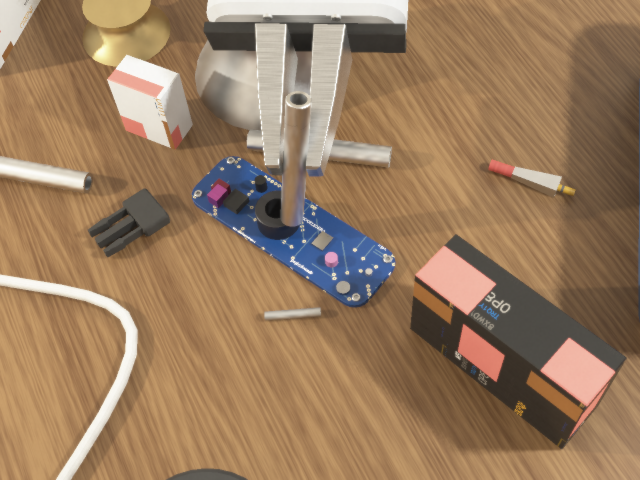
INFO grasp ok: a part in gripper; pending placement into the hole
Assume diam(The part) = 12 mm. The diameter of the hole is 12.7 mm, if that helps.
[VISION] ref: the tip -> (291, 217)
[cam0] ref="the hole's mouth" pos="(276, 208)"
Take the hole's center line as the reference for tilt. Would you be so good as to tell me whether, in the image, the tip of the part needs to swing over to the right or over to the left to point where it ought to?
It needs to swing 7° over to the right.
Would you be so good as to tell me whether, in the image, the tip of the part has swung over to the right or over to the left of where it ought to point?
It has swung 7° over to the left.
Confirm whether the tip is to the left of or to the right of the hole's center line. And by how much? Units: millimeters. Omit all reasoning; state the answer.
7.2 mm right
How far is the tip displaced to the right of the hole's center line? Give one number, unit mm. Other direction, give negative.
+7.2
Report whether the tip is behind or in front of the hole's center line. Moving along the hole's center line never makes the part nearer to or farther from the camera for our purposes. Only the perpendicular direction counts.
in front
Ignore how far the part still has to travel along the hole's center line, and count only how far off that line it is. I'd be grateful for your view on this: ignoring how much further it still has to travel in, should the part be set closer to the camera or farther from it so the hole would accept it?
farther
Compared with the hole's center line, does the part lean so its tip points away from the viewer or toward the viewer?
toward
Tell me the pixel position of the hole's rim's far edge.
(275, 198)
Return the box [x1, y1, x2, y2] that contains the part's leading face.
[280, 209, 303, 226]
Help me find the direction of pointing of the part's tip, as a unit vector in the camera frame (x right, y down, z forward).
[-0.06, 0.65, 0.75]
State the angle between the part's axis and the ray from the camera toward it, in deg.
42
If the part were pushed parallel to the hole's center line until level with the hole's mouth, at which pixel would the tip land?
(292, 219)
